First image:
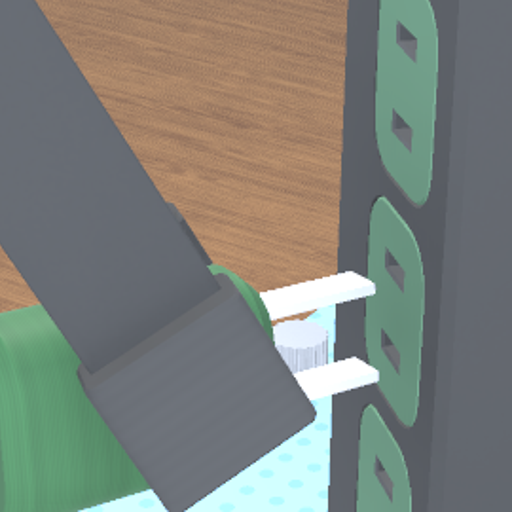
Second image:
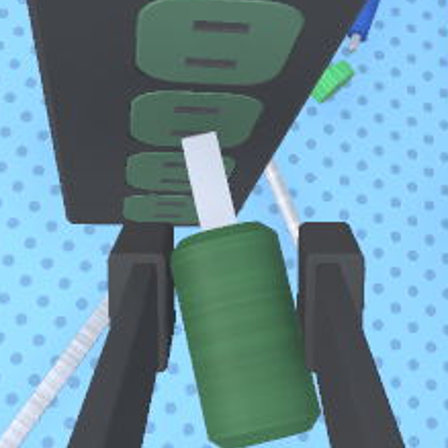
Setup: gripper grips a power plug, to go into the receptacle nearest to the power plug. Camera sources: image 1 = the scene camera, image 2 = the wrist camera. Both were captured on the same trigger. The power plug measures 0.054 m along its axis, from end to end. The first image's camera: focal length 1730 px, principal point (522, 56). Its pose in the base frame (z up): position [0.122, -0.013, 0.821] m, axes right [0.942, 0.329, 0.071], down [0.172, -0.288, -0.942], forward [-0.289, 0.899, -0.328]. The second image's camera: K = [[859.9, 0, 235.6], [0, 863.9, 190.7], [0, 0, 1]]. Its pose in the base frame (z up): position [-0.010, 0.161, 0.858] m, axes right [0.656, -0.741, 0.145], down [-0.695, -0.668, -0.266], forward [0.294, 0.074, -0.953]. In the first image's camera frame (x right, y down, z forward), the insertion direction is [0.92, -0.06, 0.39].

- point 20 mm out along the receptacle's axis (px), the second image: (193, 226)
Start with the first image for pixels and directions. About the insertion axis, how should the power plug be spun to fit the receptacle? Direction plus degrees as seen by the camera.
CW 8°
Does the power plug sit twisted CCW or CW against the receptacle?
It sits twisted 8° CCW.
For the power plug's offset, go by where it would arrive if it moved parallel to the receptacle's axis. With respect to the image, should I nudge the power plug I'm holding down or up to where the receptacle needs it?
up
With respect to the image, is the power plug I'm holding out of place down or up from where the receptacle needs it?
down
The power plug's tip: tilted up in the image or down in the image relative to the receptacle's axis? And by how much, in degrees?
up, 7 degrees
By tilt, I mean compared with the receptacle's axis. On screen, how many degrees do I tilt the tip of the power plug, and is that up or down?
7°, down
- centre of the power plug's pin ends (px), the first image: (367, 325)
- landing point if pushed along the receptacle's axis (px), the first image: (394, 321)
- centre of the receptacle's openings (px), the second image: (194, 122)
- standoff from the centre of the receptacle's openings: 4 mm
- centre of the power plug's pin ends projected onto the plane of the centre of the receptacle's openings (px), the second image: (199, 124)
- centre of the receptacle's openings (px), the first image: (392, 310)
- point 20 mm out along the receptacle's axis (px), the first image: (251, 328)
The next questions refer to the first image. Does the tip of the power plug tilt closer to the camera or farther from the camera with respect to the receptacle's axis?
farther
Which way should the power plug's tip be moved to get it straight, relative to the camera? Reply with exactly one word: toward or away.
toward
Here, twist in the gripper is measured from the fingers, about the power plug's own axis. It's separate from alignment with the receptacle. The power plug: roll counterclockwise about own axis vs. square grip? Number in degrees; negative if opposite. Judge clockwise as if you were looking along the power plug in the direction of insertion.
0
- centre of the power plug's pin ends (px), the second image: (199, 145)
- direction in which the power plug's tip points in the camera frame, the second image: [-0.23, -0.95, 0.22]
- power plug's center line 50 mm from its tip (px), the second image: (261, 414)
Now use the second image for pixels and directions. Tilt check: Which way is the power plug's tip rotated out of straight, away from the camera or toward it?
The tip is rotated 2° toward the camera.
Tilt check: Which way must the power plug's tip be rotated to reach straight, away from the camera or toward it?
The tip must be rotated 2° away from the camera.
